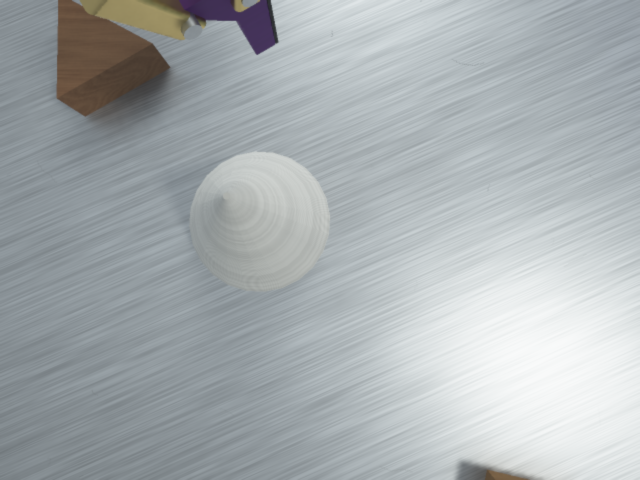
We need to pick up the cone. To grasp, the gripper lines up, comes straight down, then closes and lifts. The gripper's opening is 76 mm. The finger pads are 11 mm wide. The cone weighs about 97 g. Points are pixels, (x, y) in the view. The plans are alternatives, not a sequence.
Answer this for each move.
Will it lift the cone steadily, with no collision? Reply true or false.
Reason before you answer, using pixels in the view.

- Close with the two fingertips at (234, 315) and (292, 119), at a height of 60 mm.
Way in: clear.
The fingers overlap it by 9 mm from their tips.
They meet a corner or a slope.
That's too steep for friction to hold.
Answer: false

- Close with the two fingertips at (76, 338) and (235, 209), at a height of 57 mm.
Way in: a finger hits the cone at (223, 197).
Answer: false
